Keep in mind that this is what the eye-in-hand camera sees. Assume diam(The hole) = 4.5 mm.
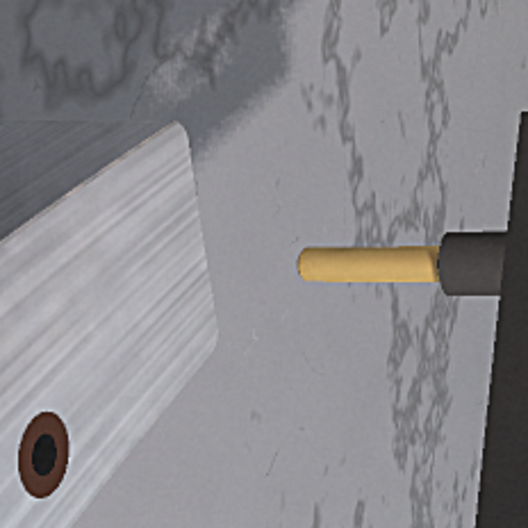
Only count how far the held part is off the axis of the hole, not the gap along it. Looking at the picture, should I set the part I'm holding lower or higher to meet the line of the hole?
lower
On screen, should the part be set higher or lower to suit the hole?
lower
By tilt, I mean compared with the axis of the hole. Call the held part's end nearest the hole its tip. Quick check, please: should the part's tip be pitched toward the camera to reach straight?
Yes
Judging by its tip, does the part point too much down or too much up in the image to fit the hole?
down
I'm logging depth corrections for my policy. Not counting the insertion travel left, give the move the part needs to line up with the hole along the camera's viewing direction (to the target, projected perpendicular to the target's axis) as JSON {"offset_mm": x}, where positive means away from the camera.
{"offset_mm": -20.8}
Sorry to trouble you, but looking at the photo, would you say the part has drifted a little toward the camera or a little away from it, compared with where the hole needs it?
away
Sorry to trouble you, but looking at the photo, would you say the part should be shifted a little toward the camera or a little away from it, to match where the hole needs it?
toward
